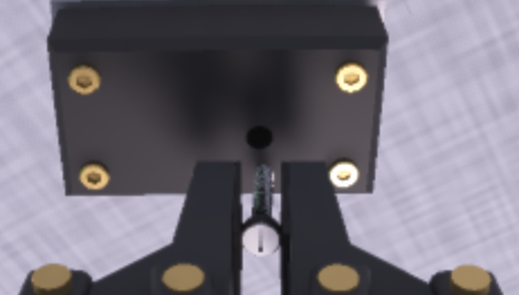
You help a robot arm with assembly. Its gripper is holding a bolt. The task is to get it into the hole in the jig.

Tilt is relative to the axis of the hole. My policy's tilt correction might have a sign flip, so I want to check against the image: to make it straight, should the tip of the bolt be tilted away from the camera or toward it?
The tip should be tilted toward the camera.
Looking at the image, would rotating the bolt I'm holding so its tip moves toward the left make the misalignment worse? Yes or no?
No
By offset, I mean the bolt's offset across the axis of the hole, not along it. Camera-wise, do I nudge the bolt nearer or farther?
nearer
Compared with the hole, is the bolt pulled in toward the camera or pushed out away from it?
Pushed out
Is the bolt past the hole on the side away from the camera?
Yes
